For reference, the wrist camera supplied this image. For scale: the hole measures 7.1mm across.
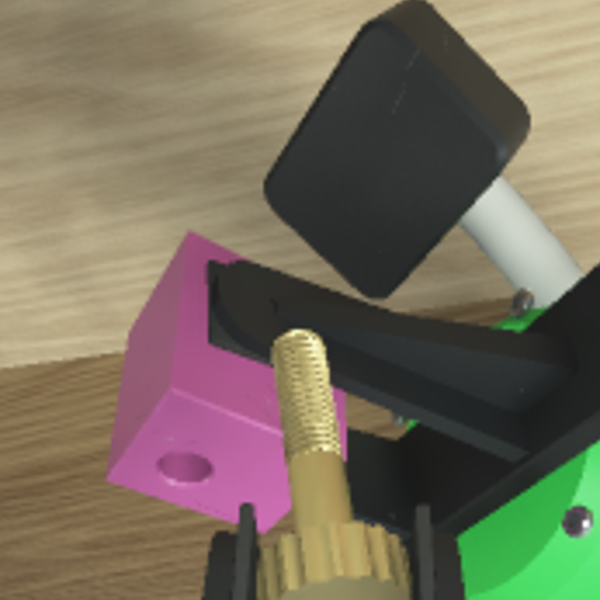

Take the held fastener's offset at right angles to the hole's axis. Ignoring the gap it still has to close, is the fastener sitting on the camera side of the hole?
Yes
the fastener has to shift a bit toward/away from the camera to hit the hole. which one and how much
away, 24.8 mm
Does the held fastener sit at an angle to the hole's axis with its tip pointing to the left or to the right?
Left
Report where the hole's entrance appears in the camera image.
(185,470)
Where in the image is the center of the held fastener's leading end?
(297,348)
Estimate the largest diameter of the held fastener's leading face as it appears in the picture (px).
52 px
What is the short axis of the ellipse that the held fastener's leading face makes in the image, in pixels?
38 px
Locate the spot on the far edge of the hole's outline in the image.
(185,485)
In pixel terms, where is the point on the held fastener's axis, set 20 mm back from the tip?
(319,495)
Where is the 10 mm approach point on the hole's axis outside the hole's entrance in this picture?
(178,532)
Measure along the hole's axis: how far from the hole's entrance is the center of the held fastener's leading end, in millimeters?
0.5 mm
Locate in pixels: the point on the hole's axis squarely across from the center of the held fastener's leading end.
(184,473)
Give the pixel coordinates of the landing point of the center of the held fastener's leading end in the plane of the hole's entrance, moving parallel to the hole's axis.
(297,345)
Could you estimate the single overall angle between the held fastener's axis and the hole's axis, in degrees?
7°
